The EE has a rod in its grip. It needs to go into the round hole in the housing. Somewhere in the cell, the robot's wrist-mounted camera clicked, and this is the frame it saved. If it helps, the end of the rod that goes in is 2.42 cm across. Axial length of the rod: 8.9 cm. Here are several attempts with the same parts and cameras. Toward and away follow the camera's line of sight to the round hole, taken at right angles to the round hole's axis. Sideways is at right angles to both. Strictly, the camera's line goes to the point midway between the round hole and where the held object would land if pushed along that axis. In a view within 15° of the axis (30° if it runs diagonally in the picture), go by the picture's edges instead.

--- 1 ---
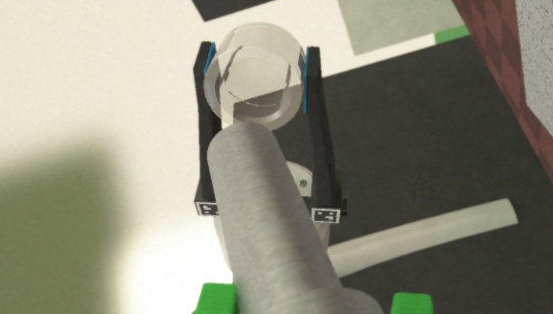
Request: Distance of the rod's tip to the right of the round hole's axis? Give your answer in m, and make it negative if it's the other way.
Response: 0.0020

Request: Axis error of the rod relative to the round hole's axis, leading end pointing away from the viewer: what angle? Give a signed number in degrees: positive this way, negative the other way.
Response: 9

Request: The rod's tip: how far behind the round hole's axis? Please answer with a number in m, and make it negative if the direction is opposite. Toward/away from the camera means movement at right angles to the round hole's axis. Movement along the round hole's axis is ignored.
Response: 0.0075

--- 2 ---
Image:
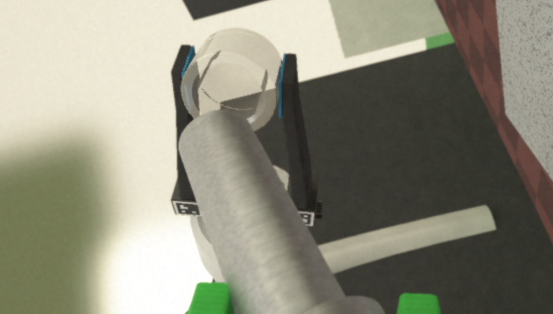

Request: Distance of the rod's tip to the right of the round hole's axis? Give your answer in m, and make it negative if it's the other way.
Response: 0.0002

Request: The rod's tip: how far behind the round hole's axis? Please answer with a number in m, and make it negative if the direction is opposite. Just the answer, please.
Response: -0.0046

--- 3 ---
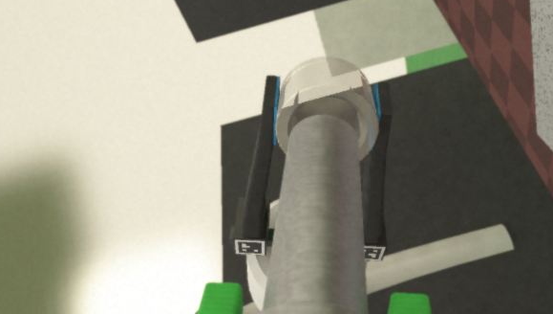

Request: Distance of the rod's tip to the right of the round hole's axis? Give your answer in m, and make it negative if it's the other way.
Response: -0.0015

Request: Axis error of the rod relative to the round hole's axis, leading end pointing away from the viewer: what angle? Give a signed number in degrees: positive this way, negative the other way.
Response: -2

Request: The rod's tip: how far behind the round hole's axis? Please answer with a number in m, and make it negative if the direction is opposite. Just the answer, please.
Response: -0.0023

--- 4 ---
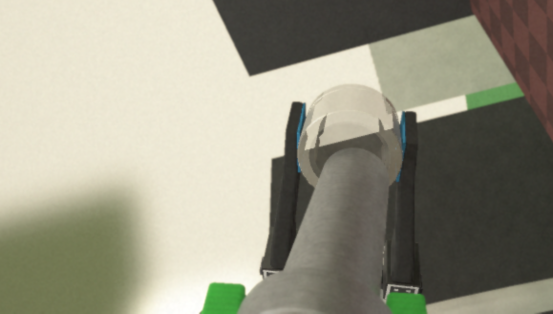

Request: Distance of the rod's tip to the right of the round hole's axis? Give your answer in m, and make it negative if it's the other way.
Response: 0.0028

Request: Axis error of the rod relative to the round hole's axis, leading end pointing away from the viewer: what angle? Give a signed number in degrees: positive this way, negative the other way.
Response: 7

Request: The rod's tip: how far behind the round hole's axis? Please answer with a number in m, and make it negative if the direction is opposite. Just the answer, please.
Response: 0.0056

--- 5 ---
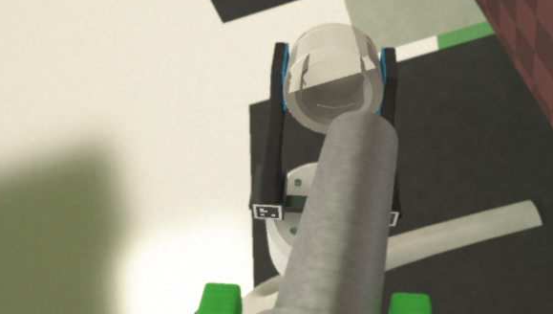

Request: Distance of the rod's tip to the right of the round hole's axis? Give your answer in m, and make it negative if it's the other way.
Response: 0.0103

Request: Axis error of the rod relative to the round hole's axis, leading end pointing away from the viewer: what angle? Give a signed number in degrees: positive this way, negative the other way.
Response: -3

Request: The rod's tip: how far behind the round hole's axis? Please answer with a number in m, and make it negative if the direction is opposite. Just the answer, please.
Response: 0.0041
